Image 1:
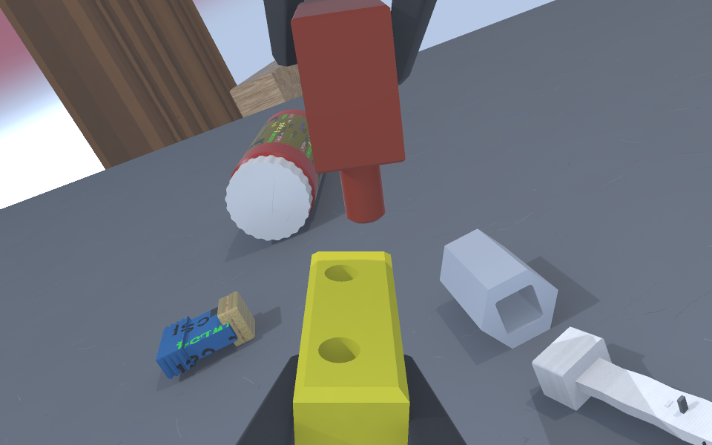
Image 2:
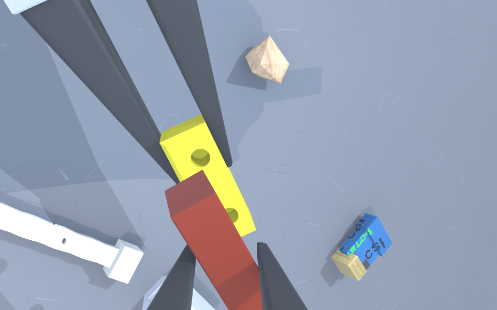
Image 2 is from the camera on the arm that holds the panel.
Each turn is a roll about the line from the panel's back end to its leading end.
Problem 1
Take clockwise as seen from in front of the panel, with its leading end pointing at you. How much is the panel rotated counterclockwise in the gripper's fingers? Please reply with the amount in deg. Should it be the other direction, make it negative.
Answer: -27.0

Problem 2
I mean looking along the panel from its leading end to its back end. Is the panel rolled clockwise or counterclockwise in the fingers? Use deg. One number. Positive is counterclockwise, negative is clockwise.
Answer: -27.0
